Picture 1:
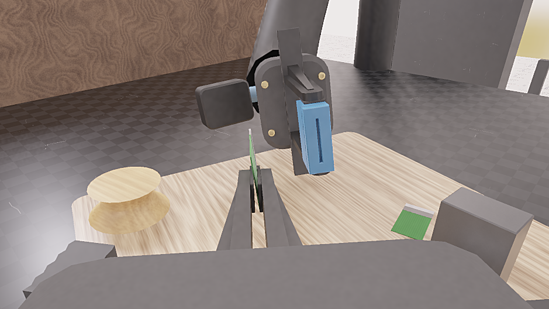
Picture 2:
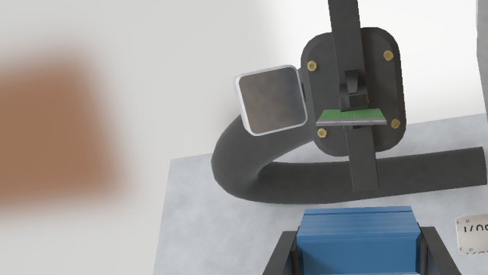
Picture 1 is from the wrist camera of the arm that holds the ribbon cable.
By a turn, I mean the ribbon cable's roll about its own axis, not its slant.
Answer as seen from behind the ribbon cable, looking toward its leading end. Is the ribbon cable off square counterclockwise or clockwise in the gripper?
Counterclockwise
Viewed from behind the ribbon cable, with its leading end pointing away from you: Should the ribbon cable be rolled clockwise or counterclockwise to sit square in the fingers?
Clockwise
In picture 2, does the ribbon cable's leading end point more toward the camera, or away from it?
Toward
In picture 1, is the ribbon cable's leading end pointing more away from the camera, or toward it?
Away
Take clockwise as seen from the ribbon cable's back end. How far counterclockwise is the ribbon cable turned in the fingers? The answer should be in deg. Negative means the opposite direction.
+6
